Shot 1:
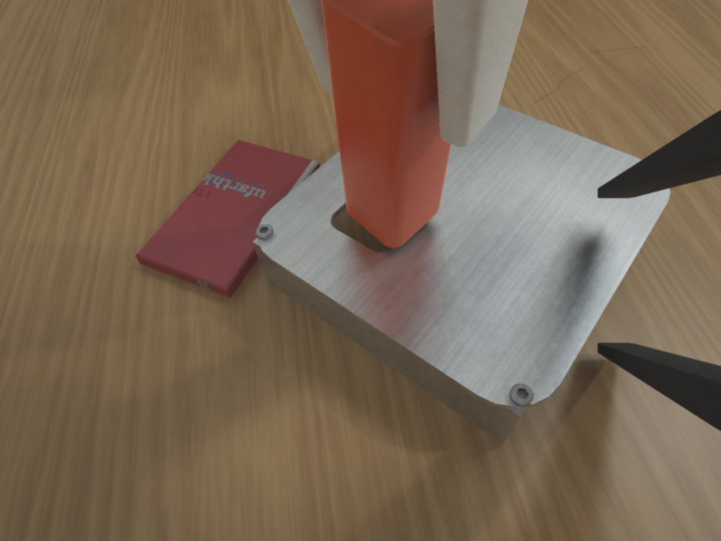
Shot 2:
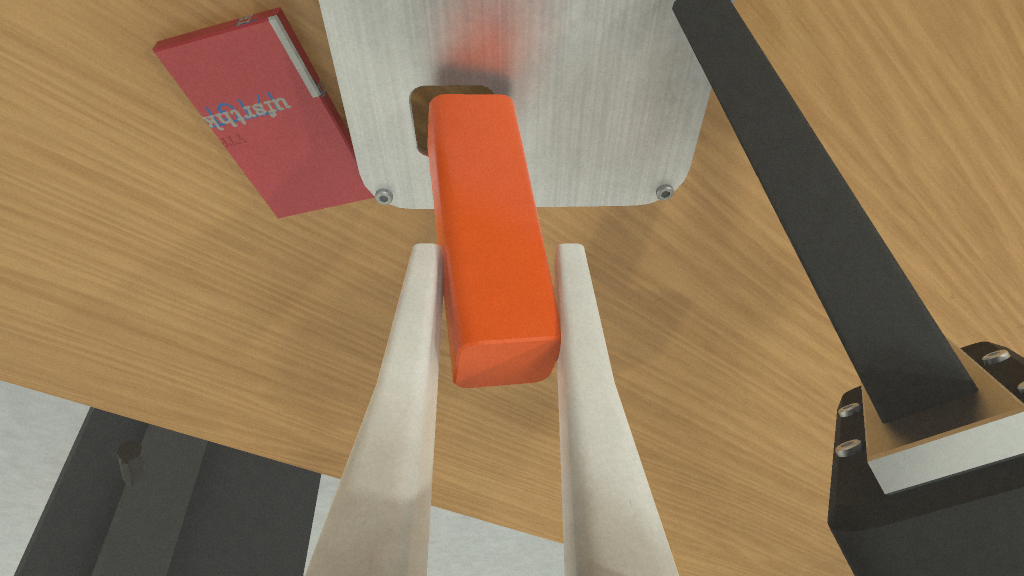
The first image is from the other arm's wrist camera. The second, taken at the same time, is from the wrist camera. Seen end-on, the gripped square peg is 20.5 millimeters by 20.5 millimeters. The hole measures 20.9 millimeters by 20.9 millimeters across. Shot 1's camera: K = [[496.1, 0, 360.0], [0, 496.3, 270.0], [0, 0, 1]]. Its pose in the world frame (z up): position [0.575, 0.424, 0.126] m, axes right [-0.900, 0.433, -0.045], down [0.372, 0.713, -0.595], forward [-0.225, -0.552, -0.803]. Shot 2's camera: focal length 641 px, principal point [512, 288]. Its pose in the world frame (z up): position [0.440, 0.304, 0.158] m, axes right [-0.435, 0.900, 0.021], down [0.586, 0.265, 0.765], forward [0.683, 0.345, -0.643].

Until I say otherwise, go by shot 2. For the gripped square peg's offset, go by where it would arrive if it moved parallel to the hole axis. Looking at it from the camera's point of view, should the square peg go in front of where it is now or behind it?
behind
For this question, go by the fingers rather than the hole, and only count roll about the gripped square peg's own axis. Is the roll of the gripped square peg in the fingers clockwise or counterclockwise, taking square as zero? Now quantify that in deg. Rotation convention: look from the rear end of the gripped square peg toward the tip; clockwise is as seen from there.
clockwise, 8.0 degrees
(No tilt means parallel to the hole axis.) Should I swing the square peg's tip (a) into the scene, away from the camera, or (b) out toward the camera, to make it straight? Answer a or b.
a
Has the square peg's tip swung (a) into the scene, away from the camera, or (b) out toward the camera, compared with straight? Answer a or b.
b
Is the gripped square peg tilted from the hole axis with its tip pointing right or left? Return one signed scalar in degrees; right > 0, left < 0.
-8.1
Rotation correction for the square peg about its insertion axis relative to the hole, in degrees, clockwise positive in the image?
-7.4
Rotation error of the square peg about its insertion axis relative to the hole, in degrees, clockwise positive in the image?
+7.4
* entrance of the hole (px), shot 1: [377, 216]
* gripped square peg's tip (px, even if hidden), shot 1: [392, 207]
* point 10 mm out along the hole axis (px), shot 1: [376, 190]
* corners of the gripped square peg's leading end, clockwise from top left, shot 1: [343, 208], [391, 167], [442, 206], [393, 251]
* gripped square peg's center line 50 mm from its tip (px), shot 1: [397, 64]
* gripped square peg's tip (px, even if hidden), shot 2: [469, 125]
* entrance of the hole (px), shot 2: [454, 122]
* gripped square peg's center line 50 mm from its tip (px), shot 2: [496, 297]
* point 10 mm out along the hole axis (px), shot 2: [453, 147]
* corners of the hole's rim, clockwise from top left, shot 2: [408, 87], [494, 85], [496, 155], [418, 156]
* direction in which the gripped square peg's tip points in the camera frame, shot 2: [-0.15, -0.85, 0.51]
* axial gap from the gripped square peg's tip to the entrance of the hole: 4.1 mm
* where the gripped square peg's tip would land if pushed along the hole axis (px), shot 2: [469, 115]
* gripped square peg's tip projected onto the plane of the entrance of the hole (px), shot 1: [392, 217]
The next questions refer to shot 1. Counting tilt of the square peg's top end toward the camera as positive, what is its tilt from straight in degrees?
11.3°
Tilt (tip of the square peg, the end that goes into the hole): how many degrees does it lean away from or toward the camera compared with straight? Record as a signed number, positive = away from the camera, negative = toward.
11.3°
